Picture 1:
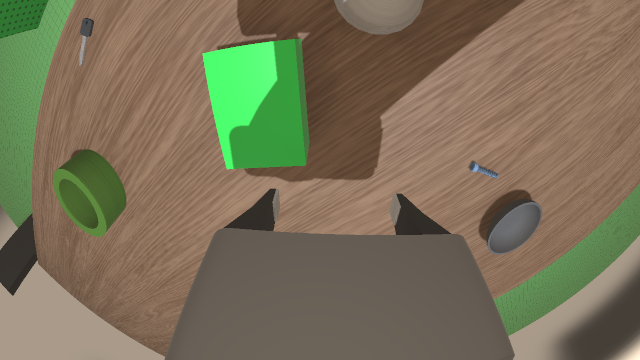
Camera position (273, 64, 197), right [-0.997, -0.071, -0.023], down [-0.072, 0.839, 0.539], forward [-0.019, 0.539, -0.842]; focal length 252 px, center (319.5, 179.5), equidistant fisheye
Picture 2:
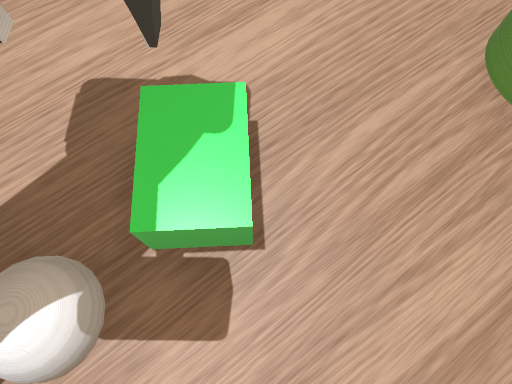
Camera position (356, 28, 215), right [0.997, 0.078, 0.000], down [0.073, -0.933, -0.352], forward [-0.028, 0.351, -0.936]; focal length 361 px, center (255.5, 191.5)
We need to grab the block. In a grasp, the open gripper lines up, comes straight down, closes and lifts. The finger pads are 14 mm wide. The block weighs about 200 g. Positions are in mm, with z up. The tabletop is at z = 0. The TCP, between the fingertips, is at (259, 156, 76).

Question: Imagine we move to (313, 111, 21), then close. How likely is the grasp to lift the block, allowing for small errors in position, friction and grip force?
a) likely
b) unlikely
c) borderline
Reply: c

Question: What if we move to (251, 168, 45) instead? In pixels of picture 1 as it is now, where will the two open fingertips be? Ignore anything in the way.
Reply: (297, 187) and (389, 190)

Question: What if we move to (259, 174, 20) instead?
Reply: (290, 175) and (372, 178)
